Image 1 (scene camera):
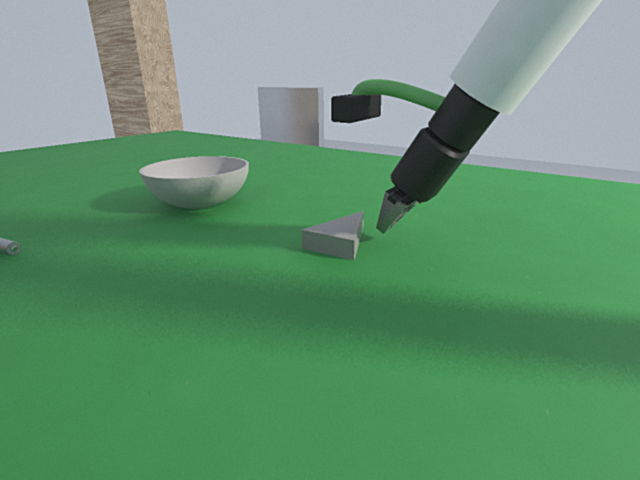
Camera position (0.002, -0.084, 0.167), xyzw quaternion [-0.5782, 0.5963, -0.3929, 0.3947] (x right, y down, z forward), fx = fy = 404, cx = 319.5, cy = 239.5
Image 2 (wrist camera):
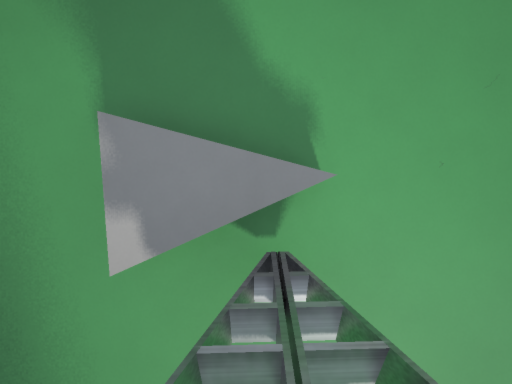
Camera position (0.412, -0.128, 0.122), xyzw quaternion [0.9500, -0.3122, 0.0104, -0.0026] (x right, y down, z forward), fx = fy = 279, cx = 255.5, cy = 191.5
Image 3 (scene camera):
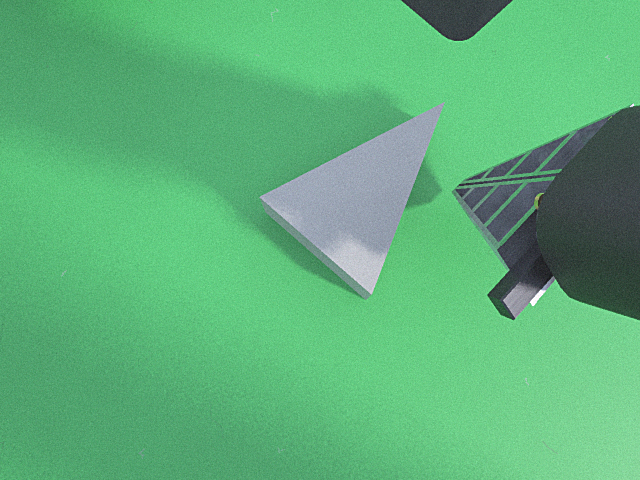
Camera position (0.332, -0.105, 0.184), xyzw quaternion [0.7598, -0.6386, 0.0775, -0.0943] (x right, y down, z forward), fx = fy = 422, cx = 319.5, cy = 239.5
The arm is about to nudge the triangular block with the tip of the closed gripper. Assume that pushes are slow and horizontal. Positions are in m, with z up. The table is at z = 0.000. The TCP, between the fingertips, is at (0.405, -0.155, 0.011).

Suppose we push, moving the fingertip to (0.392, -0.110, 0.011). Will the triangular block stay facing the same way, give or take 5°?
Yes

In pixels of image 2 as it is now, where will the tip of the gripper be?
(182, 189)

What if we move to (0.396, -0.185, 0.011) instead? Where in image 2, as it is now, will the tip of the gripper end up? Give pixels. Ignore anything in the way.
(302, 335)

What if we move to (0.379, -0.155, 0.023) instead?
(220, 314)
